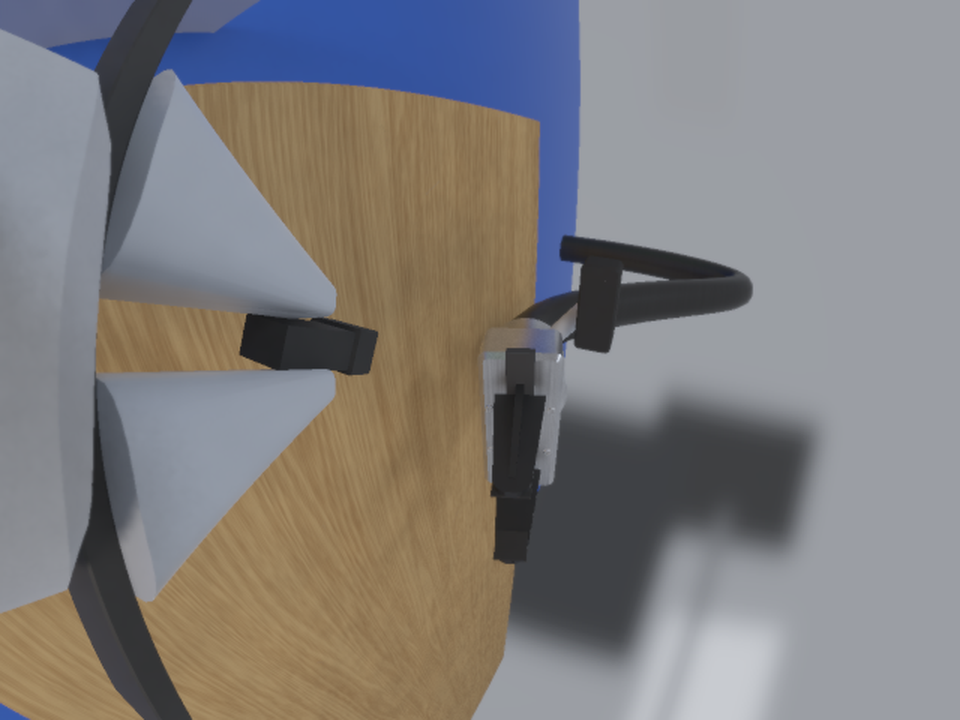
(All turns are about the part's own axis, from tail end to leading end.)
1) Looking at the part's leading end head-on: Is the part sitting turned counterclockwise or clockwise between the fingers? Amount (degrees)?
Counterclockwise, 15 degrees

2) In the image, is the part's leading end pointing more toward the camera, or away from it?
Away
